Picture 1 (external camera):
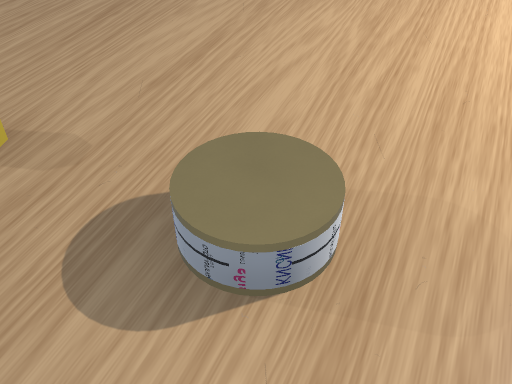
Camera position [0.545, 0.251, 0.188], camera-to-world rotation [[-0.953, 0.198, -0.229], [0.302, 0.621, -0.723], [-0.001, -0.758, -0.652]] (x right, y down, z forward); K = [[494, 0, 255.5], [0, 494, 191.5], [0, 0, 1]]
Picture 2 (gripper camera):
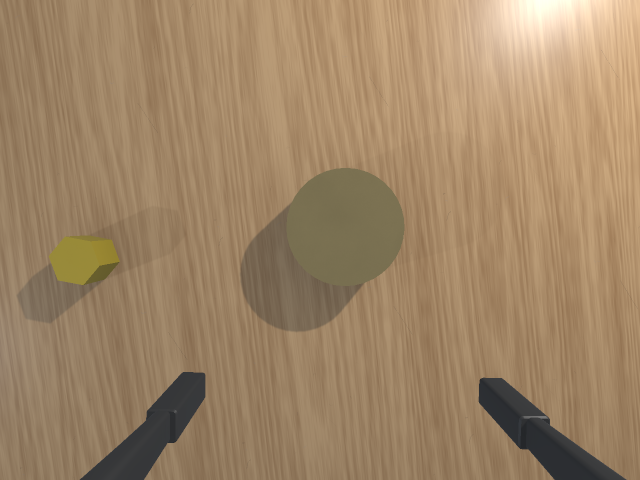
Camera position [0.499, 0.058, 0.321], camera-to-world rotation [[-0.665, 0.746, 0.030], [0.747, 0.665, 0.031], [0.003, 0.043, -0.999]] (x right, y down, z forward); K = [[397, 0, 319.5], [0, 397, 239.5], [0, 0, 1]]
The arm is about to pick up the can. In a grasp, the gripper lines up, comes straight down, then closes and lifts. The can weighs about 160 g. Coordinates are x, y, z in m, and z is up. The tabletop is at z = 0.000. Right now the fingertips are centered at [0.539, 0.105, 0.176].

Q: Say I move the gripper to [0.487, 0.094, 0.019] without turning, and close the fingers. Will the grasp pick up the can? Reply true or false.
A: false

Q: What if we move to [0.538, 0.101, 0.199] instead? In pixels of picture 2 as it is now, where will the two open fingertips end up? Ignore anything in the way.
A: [176, 405] and [498, 411]

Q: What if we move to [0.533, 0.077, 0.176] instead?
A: [159, 323] and [433, 328]
